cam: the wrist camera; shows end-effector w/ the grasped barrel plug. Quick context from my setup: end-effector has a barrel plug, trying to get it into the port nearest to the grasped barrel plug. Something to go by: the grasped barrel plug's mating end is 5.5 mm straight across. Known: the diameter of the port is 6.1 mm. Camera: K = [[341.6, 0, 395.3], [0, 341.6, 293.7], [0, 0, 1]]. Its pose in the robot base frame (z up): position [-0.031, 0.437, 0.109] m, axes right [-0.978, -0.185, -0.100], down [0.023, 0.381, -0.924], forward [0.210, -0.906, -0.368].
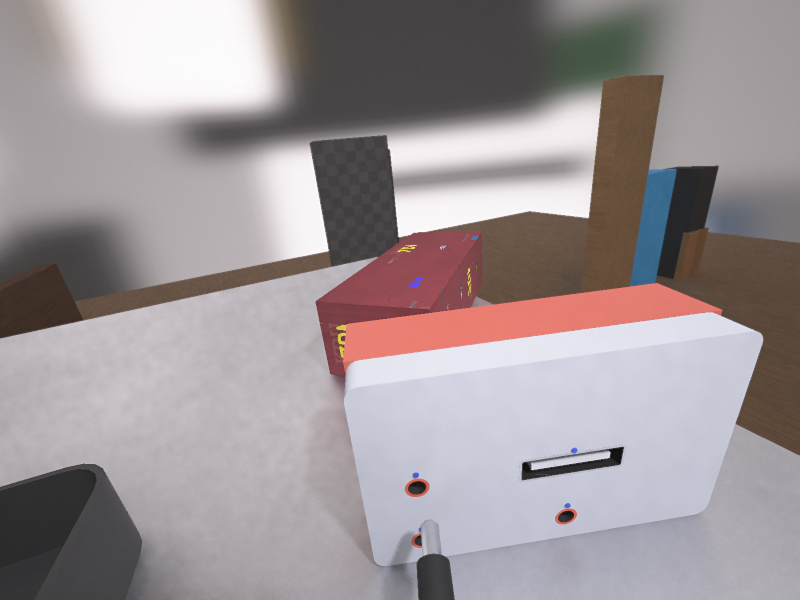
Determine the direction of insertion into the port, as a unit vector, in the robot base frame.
[0.28, -0.96, 0.00]
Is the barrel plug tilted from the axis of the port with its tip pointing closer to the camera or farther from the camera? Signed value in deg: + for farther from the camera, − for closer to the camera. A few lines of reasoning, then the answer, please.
If it were straight, the barrel plug would be seen about 56° from end-on
It's seen about 57° from end-on
Its tail end leans 57 - 56 = 1° farther from the camera, so its tip points closer to the camera
Final answer: -1
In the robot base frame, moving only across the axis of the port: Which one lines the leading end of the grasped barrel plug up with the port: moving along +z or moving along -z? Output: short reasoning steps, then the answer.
Move right ≈ -1.8 mm, along [-0.96, -0.28, 0.05]
Move farther from the camera ≈ -5.3 mm, along [-0.05, -0.01, -1.00]
z: -1.8 × 0.05 + -5.3 × -1.0 = 5.2 mm
Final answer: +z
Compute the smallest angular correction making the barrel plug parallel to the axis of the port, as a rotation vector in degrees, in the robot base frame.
[1, 0, 5]
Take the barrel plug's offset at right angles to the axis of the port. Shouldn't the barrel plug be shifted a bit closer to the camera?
Yes
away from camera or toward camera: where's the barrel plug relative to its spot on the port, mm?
away from camera, 5.3 mm
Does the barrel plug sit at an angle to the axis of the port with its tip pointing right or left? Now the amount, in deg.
5° right
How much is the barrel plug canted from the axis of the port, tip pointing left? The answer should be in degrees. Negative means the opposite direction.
-5
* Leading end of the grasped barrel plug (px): [429, 523]
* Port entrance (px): [417, 487]
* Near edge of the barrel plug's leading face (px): [428, 519]
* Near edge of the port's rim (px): [415, 481]
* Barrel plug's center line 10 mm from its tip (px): [432, 560]
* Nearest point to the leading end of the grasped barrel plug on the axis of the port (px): [421, 513]
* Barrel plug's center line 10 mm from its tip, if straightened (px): [436, 559]
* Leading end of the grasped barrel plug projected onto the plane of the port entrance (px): [424, 498]
